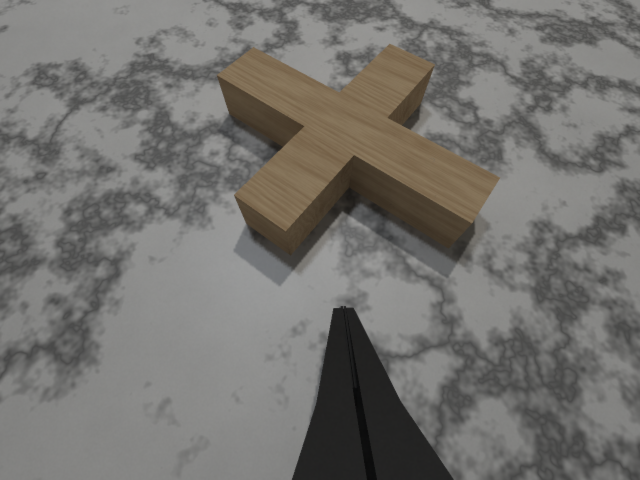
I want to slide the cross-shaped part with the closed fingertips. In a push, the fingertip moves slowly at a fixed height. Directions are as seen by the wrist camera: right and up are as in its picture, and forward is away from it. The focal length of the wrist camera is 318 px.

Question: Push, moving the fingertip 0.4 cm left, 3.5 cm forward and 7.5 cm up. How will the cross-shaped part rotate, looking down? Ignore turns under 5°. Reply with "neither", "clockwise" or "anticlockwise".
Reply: clockwise

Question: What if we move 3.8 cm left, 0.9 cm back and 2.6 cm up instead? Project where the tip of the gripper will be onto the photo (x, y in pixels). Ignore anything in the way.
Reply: (234, 246)

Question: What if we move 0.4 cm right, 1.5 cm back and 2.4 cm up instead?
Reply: (357, 252)
